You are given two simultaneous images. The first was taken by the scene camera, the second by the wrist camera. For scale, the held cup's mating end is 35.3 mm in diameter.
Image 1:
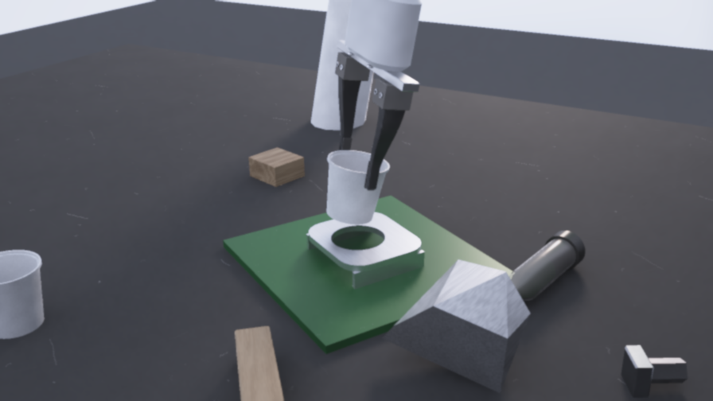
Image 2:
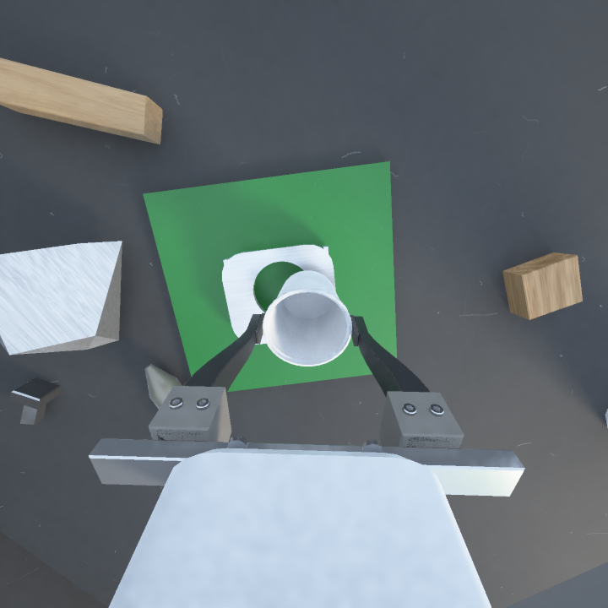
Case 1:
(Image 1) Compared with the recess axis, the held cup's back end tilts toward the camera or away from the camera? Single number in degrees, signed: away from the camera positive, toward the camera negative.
1.7
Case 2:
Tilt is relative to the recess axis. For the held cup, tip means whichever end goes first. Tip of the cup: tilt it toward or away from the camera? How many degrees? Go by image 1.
Away, 1.7°
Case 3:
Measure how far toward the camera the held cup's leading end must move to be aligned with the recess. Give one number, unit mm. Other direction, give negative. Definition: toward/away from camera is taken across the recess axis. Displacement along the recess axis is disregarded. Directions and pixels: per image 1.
16
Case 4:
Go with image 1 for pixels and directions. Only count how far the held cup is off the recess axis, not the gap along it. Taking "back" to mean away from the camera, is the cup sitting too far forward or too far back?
too far back
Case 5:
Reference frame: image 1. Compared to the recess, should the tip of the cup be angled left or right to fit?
Right.
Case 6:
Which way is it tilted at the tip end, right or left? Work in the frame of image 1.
left
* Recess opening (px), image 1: [358, 237]
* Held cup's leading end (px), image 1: [349, 214]
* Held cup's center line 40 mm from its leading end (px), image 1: [357, 165]
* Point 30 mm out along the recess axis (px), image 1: [357, 201]
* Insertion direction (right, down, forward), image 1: [0.01, 0.91, 0.40]
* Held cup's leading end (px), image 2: [307, 295]
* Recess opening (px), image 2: [282, 290]
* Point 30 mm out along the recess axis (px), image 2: [279, 302]
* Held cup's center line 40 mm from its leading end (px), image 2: [307, 326]
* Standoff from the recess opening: 11 mm
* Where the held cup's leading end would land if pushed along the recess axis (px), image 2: [307, 291]
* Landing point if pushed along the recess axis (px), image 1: [349, 227]
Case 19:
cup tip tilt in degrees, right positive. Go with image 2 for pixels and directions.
2.4
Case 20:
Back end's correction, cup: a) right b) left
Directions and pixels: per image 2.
a
